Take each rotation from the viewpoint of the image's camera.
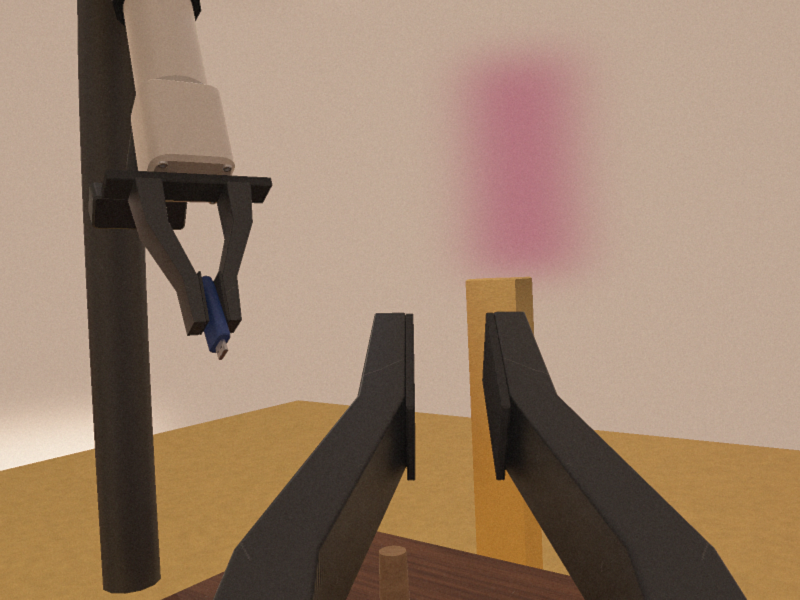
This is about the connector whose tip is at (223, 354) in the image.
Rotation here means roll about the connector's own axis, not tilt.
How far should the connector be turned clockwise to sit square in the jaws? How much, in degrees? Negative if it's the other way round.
-13
